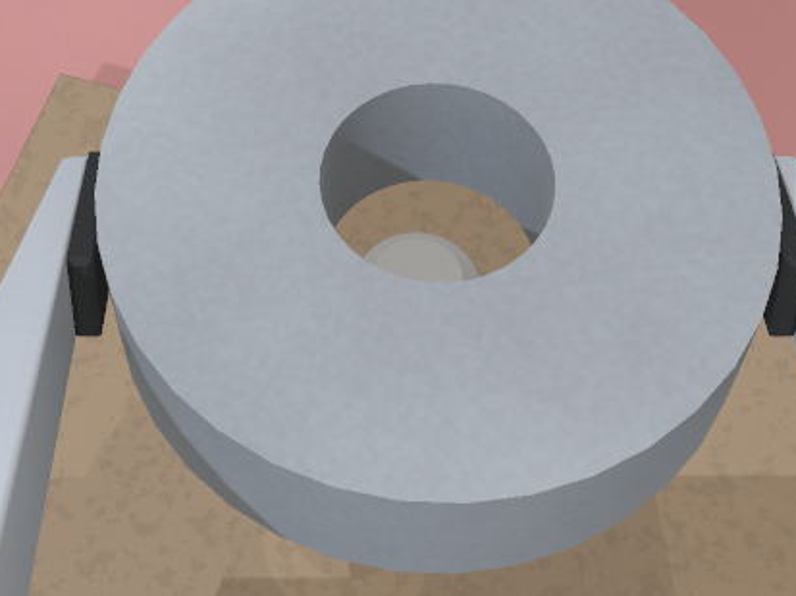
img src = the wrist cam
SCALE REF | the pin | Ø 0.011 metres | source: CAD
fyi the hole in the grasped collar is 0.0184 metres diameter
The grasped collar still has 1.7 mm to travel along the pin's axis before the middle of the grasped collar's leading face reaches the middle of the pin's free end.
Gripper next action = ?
It's lined up and straight, so guide it straight on.
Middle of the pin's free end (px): x=417, y=278
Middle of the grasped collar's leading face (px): x=429, y=271
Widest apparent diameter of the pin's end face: 91 px
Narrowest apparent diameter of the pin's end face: 79 px
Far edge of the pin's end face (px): x=420, y=239
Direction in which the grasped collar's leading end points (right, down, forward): [0.00, 0.54, 0.84]
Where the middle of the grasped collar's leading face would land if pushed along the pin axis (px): x=428, y=281
